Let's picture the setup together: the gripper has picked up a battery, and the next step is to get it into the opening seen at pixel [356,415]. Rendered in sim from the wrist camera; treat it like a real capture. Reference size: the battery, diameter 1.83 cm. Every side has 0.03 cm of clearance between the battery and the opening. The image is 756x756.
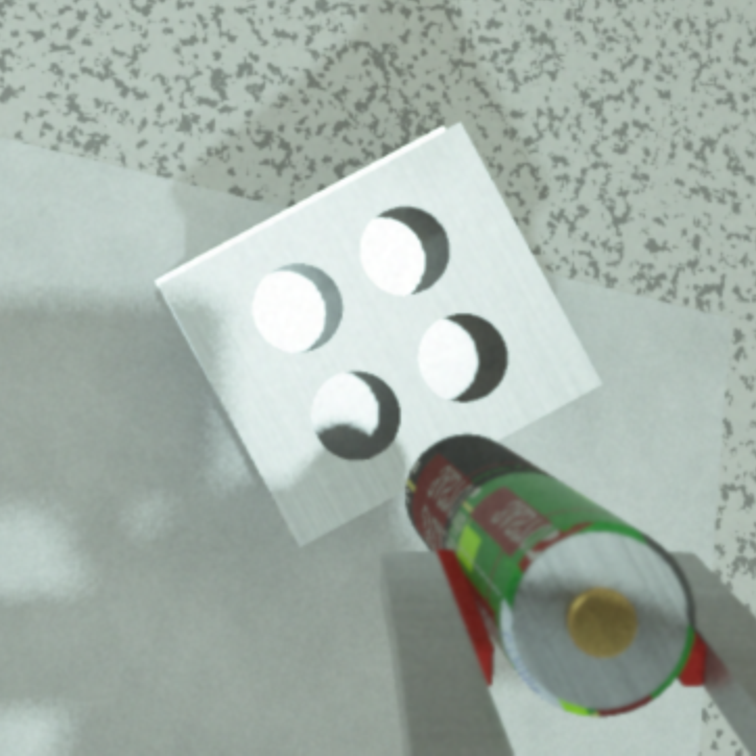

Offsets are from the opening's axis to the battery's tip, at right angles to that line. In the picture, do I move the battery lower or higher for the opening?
Move it higher in the picture.
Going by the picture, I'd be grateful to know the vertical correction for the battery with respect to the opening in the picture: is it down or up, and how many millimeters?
Up, 4 mm
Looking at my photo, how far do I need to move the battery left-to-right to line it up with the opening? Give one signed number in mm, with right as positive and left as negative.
-9 mm
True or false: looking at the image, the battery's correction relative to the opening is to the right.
False
